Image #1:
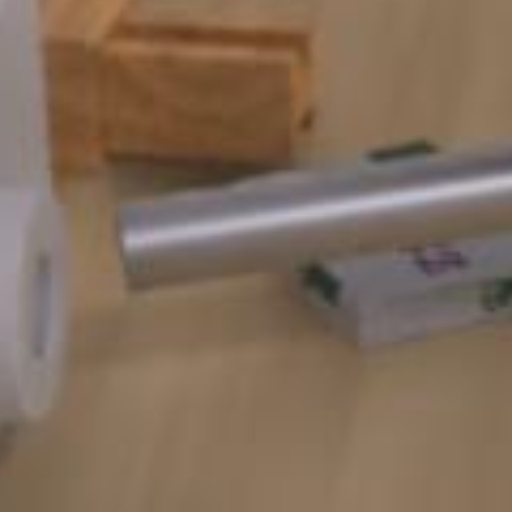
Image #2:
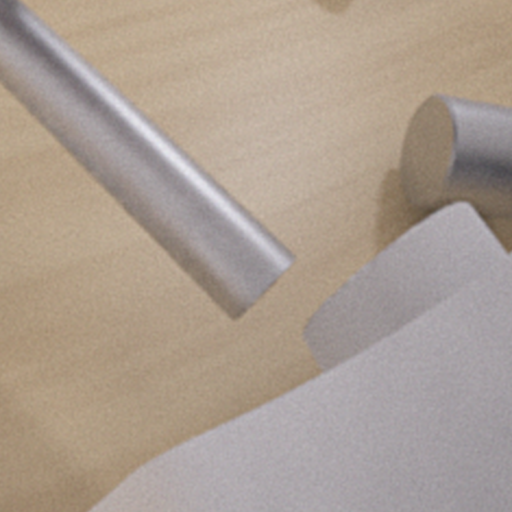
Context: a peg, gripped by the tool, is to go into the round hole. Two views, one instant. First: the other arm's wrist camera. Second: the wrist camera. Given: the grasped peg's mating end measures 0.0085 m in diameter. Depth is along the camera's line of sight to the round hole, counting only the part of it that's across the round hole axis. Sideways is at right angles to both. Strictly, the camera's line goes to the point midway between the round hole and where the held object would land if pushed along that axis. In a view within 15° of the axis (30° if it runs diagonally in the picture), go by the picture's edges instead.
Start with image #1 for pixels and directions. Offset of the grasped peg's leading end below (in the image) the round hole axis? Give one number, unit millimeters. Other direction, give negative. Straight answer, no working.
-6
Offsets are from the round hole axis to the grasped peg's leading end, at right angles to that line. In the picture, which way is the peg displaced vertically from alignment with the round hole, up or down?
Up
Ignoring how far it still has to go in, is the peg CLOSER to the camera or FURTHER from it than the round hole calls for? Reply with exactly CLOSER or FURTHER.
FURTHER
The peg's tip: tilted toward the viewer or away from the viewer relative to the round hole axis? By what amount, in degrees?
15° toward
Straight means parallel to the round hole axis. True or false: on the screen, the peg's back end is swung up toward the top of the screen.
True
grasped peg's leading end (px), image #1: [121, 248]
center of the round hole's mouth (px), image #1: [45, 306]
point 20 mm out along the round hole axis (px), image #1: [263, 317]
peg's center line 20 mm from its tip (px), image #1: [331, 215]
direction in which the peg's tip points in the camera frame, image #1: [-0.99, 0.16, 0.04]
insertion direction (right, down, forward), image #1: [-0.96, -0.05, 0.29]
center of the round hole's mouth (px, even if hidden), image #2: [387, 272]
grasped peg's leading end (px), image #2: [266, 290]
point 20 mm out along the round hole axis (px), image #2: [286, 134]
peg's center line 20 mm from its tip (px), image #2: [128, 154]
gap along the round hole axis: 4 mm
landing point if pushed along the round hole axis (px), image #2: [288, 326]
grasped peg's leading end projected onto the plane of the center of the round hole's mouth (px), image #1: [77, 246]
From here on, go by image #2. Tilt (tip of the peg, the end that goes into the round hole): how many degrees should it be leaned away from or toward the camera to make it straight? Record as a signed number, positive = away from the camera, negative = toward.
-15°
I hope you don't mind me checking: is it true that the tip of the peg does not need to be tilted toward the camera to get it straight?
No
